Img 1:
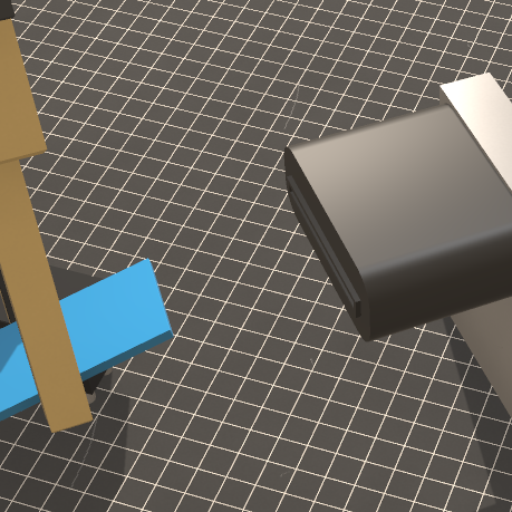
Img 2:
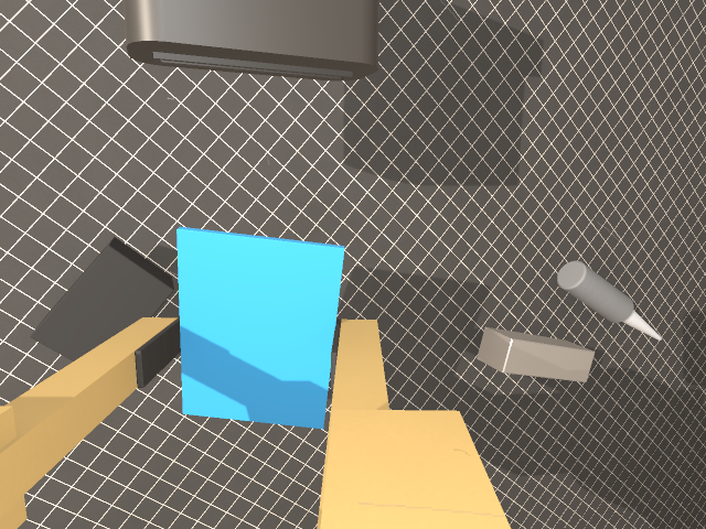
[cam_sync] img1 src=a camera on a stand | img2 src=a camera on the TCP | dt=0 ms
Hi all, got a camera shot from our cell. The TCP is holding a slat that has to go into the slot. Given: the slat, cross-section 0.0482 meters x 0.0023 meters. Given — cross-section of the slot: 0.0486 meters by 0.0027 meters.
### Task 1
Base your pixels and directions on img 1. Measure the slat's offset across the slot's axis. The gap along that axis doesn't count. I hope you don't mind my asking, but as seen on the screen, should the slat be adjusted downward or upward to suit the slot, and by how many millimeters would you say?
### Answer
Upward, 1 mm
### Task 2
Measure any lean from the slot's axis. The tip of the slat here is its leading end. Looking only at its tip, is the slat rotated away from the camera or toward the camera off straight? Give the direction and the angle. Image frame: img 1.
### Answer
Toward the camera, 11°
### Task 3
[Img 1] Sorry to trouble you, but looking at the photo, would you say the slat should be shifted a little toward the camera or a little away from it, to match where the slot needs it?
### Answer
toward
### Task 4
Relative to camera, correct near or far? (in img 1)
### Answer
Near
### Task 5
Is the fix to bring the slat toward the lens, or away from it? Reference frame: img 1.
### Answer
Toward the lens, 1 mm.
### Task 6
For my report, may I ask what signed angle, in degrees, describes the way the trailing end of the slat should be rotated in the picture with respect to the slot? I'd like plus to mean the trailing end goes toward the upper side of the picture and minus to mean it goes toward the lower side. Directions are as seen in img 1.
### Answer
+9°
